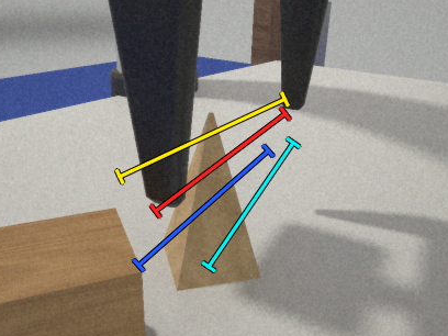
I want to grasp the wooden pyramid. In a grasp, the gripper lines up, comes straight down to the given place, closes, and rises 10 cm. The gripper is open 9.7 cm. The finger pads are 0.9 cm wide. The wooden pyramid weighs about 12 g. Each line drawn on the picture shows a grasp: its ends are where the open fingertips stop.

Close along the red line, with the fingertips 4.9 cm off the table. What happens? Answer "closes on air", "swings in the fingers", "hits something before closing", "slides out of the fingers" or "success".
closes on air
